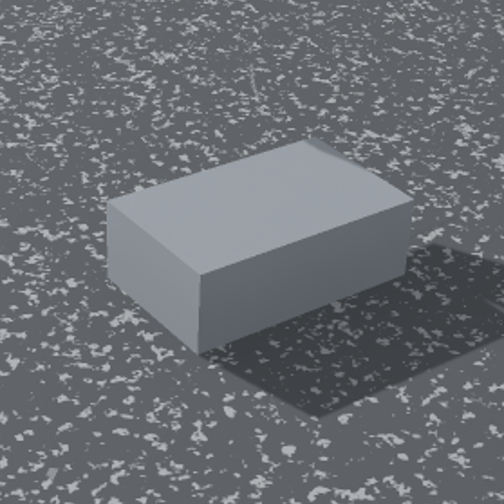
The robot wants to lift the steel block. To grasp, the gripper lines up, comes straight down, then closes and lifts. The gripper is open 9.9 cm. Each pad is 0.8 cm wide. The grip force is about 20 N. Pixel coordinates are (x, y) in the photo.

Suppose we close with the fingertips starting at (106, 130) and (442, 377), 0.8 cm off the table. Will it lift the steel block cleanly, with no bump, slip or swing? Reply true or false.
true
